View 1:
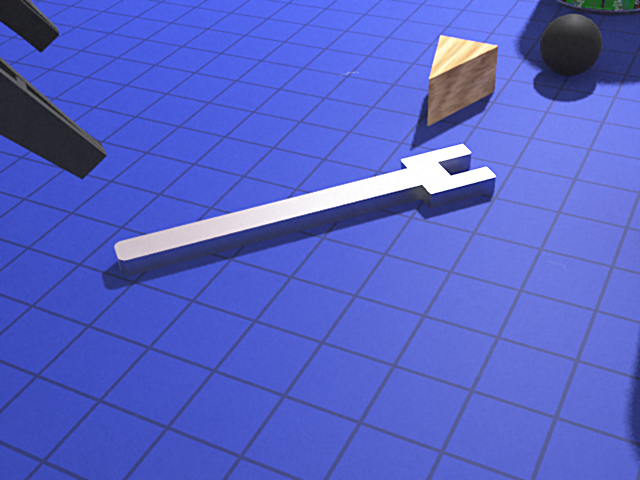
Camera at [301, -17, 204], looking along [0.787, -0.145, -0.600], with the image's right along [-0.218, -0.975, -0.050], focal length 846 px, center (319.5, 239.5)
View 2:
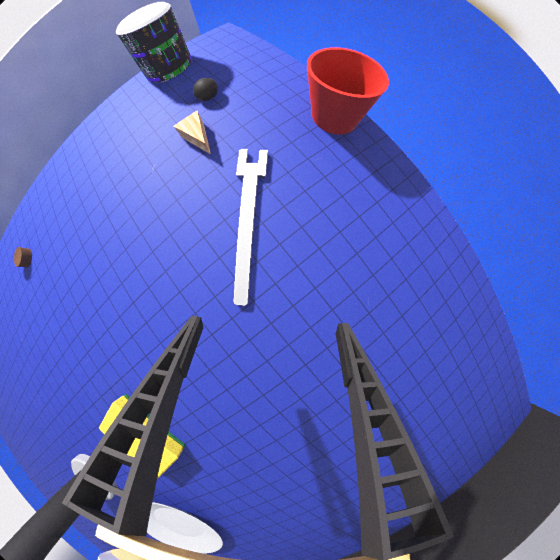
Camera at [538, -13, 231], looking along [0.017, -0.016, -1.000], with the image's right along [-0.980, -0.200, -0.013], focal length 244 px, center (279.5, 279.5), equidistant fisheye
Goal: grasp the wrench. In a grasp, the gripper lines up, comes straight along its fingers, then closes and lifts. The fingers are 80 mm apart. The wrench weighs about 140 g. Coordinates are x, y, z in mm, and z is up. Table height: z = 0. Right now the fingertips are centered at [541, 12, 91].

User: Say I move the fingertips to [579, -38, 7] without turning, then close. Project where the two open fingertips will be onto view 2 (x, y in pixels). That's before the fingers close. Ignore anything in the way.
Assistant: [204, 248] and [288, 250]

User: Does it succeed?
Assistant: Yes

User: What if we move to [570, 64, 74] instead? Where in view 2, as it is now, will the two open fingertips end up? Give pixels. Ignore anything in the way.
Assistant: [164, 375] and [271, 387]

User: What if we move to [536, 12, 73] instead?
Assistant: [217, 319] and [337, 324]

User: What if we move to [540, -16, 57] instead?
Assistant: [225, 277] and [335, 281]

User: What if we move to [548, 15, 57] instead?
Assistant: [208, 316] and [316, 321]
